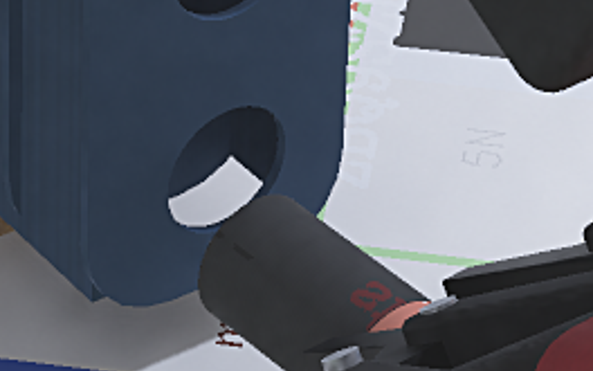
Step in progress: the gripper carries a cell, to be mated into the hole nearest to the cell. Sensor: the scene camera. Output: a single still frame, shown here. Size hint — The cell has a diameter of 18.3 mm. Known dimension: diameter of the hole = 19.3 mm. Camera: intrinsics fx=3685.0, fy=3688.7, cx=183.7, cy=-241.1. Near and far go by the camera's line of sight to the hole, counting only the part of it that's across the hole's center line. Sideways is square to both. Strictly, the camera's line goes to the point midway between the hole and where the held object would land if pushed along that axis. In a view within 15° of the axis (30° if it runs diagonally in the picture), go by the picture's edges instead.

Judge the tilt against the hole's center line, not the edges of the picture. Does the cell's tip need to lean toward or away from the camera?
It needs to lean away from the camera.
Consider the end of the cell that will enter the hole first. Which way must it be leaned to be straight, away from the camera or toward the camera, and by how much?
Away from the camera, 2°
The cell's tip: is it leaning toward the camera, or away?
toward
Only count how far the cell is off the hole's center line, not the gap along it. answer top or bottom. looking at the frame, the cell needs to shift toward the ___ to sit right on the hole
top
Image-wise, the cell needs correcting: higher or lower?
Higher
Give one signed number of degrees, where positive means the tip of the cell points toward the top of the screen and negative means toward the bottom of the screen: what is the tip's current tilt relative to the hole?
-3
